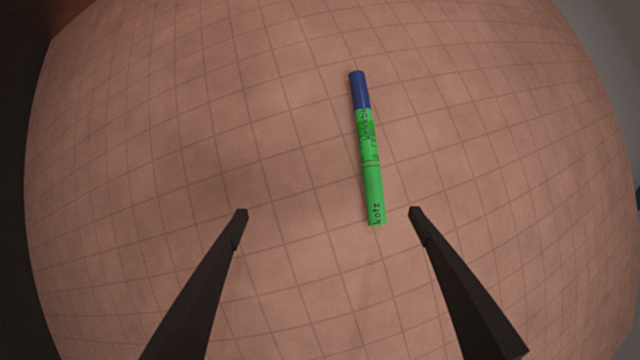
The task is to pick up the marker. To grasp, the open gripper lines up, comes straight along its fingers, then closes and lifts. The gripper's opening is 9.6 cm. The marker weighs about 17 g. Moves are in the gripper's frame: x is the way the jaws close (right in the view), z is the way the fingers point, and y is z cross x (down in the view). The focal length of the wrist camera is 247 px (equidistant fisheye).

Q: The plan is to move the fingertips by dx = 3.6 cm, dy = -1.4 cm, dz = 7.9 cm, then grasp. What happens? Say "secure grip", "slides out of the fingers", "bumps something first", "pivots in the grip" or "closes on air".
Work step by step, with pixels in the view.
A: Open fingertips: [312, 146] and [420, 147]
Their height above the table: 1.0 cm
Way in: clear.
The fingers overlap it by 0.8 cm from their tips.
Width at the pads: 1.5 cm
Once gripped, the pads press on it about 5° from head-on.
Weight: about 17 g
Center of mass: [367, 143]
The pads can hold that.
Answer: secure grip
